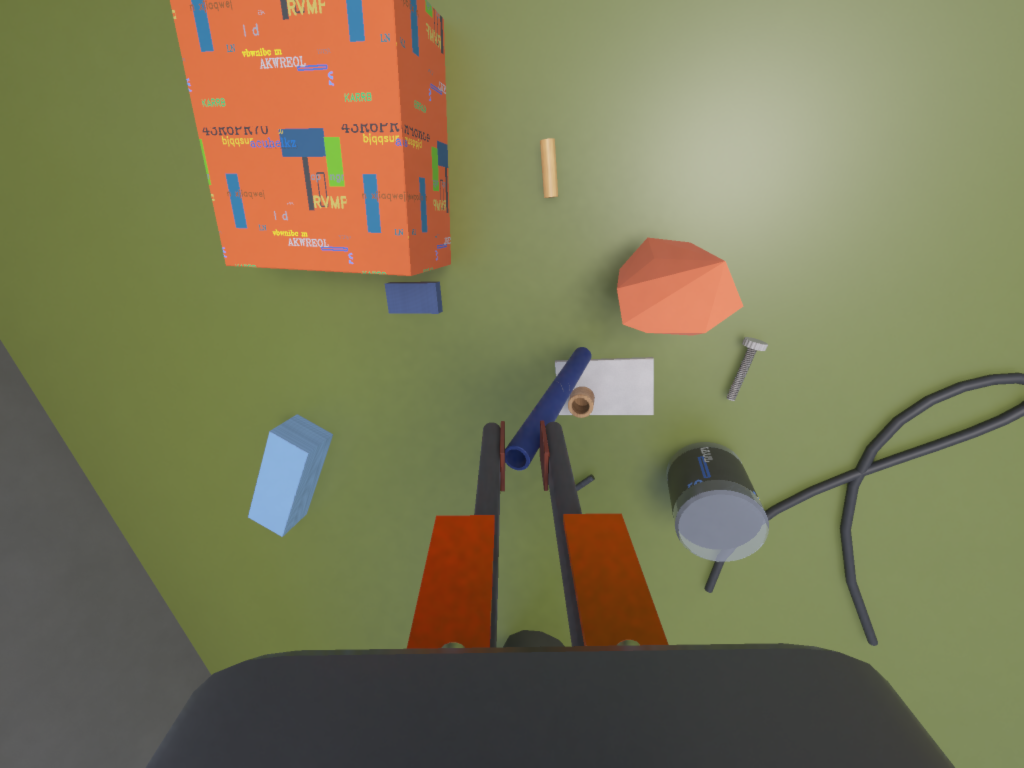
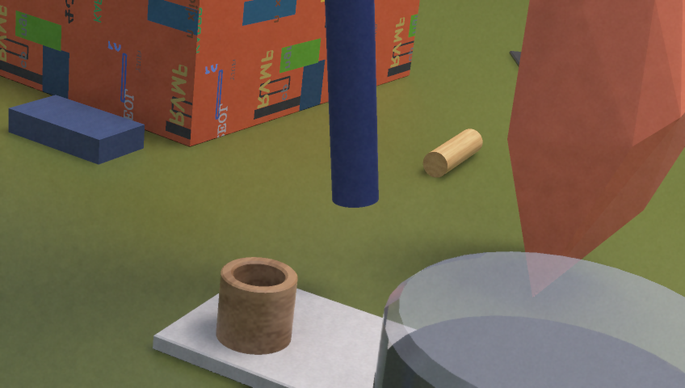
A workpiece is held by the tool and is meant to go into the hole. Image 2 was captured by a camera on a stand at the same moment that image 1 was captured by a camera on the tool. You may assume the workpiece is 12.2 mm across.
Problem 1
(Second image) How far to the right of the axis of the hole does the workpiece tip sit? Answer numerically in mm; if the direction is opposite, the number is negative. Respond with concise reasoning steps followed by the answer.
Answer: Tip at (355, 199), hole at (259, 273)
Gap along the axis ≈ 7.5 mm
Pushed straight in, it lands at (352, 225)
Its miss has a component of 86.5 px to the right
Scale that way ≈ 4.01 px/mm
Offset = 86.5 / 4.01 = 21.6 mm
Answer: +21.6
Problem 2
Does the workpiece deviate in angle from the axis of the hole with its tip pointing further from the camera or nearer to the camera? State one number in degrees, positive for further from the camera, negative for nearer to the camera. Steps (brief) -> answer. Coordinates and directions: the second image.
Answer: Tip at (355, 199)
30 mm back along its center line: (352, 88)
If it were straight, that would be at (369, 89)
The difference has a component of 0.6 px further from the camera
At about 1.16 px/mm, that's 0.6 / 1.16 = 0.5 mm
Its rear end leans asin(0.5 / 30) = 1° that way, so its tip points nearer to the camera
Answer: -1
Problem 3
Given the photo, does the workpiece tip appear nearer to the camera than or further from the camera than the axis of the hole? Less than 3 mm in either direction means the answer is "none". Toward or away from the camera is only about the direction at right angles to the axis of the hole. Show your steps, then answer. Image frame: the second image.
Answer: The second image: tip at (355, 199), hole at (259, 273)
The first image: tip at (582, 355), hole at (580, 406)
Let g be the gap along the axis, d the offset away from the second image's camera, and s the offset to the right in the second image
s ≈ 21.6 mm
In the second image it looks 21.4 mm out along the axis: 0.9 g + 0.44 d - 0.02 s = 21.4
In the first image it looks -33.4 mm out along the axis: 0.41 g - 0.69 d - 0.6 s = -33.4
Solving: g = 7.6 mm, d = 34.1 mm
Answer: further
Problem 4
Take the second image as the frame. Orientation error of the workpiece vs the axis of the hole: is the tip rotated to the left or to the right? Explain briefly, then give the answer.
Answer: Tip at (355, 199)
30 mm back along its center line: (352, 88)
If it were straight, that would be at (369, 89)
The difference has a component of 17.0 px to the left
At about 3.97 px/mm, that's 17.0 / 3.97 = 4.3 mm
Its rear end leans asin(4.3 / 30) = 8° that way, so its tip points to the right
Answer: right
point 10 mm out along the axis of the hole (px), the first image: (579, 412)
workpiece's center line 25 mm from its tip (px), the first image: (573, 369)
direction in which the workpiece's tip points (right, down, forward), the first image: [0.35, -0.39, 0.85]
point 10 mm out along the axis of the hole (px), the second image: (263, 234)
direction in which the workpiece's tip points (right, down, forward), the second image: [0.03, 0.93, 0.36]
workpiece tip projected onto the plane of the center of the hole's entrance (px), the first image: (583, 352)
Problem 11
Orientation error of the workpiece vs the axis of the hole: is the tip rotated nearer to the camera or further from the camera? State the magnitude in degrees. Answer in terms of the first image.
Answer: 5° nearer
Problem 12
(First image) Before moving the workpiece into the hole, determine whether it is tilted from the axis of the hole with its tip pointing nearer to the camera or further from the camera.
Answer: nearer
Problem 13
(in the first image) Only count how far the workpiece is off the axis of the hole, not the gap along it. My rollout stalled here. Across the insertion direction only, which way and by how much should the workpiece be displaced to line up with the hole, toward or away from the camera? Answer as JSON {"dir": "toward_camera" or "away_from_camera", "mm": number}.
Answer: {"dir": "away_from_camera", "mm": 39.8}
